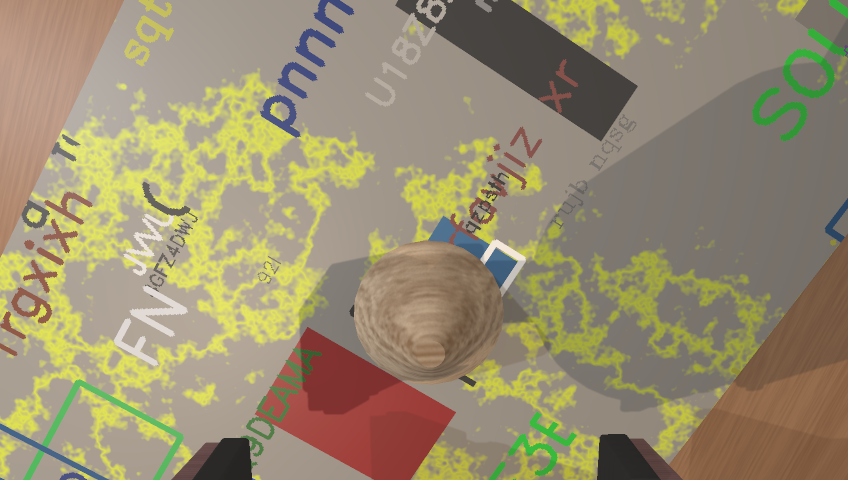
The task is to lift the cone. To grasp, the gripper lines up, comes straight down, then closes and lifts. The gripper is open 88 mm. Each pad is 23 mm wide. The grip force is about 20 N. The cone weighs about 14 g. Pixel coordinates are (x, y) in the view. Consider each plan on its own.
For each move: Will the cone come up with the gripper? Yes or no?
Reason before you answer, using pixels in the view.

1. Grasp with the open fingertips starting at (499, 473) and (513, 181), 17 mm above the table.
Way in: clear.
The fingers overlap it by 4 mm from their tips.
They meet a corner or a slope.
That's too steep for friction to hold.
Answer: No

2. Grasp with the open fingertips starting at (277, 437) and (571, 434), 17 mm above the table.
Way in: clear.
Between the pads: nothing. They close 8 mm to the side of it.
Answer: No
